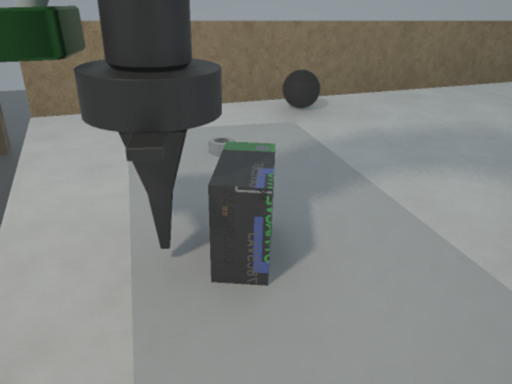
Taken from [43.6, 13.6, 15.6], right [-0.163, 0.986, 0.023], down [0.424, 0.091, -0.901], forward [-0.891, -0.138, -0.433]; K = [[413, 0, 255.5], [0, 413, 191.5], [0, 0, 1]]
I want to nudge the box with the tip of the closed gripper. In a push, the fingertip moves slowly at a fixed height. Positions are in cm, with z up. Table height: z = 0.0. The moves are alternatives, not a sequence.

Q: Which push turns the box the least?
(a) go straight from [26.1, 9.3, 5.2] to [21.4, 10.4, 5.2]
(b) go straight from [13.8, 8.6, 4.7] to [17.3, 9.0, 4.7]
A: (b)

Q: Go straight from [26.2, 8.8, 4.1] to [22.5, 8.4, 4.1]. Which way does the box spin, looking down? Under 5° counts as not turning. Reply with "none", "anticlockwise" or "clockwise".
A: clockwise

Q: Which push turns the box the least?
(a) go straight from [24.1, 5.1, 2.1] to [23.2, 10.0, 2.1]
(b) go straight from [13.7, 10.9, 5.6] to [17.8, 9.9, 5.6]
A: (b)
